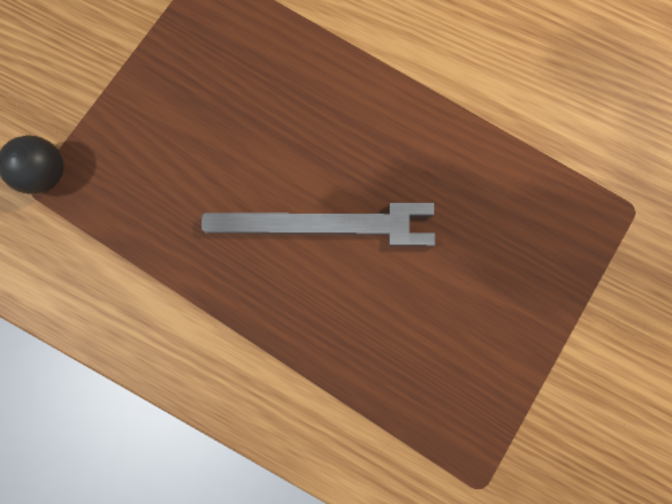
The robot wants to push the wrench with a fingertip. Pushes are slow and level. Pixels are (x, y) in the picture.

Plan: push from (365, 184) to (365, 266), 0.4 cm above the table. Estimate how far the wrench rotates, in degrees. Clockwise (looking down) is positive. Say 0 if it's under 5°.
29
